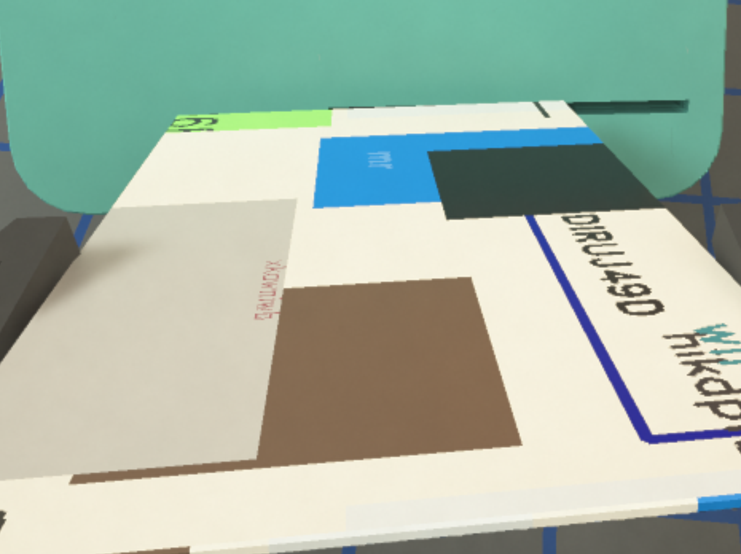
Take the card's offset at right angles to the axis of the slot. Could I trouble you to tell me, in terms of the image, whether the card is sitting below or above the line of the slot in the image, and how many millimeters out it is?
Above, 2 mm

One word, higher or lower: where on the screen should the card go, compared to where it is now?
lower

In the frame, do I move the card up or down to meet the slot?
down

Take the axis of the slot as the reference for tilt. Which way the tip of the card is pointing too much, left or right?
It points too much to the left.

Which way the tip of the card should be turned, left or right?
It should be turned to the right.

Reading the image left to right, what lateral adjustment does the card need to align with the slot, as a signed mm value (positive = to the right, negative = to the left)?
+20 mm

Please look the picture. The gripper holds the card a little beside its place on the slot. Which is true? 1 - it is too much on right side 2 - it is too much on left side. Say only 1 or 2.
2

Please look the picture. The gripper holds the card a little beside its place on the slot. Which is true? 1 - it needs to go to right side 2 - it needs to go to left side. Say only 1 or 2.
1

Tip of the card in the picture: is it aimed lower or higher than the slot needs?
higher
